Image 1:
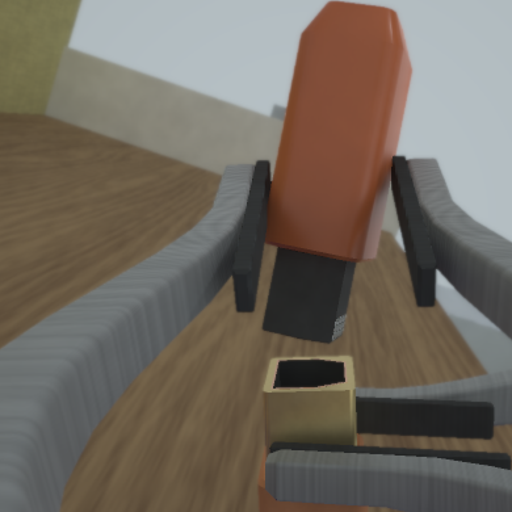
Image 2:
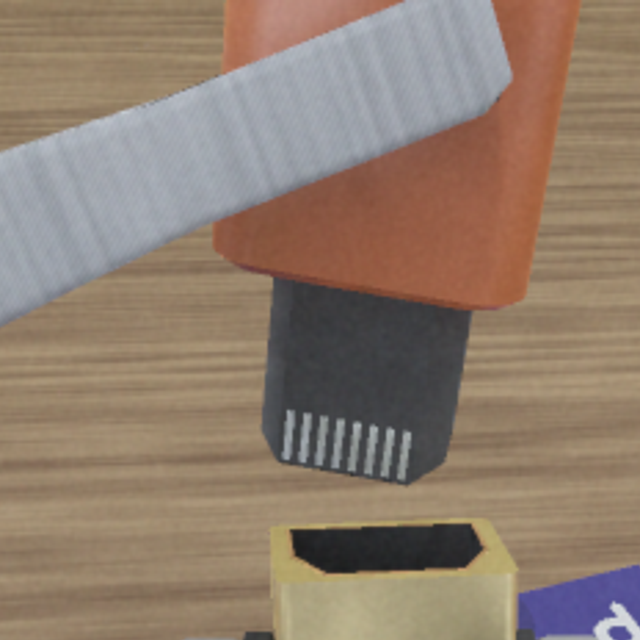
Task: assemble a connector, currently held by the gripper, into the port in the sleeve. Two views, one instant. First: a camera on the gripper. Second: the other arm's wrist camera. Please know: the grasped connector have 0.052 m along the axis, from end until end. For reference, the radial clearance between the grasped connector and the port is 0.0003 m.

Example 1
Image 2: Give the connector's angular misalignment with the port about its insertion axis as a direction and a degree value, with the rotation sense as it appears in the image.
clockwise 13 deg
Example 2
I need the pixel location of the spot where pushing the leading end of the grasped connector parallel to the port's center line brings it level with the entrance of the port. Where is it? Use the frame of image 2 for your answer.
(356, 547)
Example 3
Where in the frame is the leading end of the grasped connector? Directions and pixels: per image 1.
(304, 332)
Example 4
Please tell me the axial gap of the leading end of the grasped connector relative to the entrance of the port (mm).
7.5 mm
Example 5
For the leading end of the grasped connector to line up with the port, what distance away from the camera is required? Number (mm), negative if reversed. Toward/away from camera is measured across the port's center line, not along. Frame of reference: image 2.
-0.4
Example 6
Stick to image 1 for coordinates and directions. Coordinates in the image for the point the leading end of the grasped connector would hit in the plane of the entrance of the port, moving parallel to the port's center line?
(306, 377)
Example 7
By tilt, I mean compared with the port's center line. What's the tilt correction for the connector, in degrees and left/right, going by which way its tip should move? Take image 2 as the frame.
8° right
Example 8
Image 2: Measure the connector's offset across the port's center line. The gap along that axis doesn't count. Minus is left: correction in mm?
2.3 mm
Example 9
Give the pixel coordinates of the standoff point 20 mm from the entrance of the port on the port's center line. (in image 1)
(306, 254)
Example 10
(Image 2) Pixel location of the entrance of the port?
(388, 548)
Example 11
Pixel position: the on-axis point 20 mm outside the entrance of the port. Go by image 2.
(385, 257)
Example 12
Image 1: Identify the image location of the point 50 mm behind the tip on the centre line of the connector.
(363, 30)
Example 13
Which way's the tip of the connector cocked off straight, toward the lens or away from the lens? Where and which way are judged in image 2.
Away
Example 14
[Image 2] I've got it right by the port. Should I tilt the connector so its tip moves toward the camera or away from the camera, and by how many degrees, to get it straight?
Tip toward the camera, 12°
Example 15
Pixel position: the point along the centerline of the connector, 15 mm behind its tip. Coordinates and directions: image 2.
(381, 228)
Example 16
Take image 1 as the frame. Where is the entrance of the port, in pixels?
(310, 372)
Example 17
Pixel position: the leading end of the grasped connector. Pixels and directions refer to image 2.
(354, 443)
